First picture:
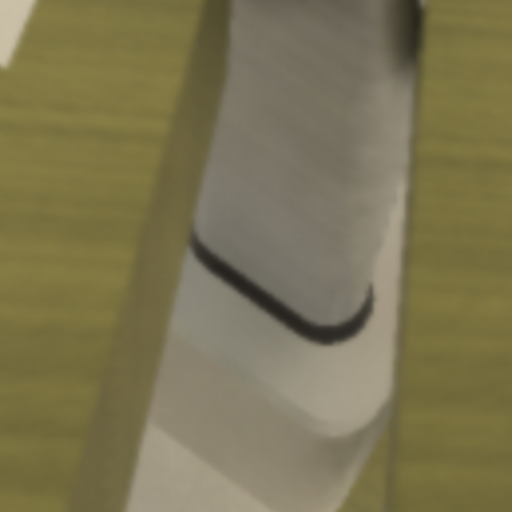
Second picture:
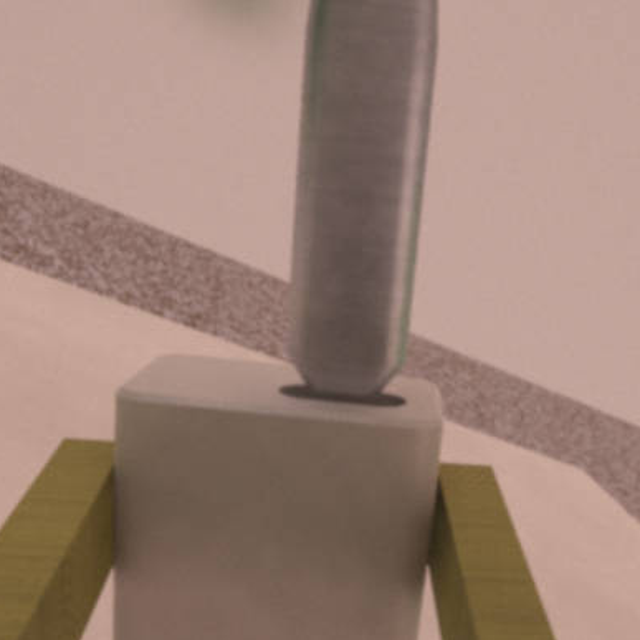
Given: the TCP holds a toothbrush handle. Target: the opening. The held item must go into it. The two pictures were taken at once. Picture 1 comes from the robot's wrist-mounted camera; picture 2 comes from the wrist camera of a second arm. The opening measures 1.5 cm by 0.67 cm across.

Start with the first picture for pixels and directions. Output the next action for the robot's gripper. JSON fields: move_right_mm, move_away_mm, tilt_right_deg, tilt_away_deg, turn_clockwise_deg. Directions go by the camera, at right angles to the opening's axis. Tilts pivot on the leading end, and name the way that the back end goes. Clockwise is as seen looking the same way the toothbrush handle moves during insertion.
{"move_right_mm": 0.2, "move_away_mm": 0.5, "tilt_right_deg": 0, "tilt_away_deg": 0, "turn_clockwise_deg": 0}
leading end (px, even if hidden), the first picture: (277, 268)
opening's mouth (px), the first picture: (281, 265)
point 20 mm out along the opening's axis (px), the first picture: (297, 180)
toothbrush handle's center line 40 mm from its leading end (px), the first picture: (311, 72)
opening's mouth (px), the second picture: (343, 395)
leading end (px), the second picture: (343, 390)
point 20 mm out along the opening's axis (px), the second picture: (357, 220)
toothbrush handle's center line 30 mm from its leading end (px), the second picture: (365, 117)
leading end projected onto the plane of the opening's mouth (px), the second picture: (342, 396)
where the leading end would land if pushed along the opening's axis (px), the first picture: (277, 271)
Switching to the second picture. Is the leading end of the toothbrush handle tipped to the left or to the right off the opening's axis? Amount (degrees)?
0°
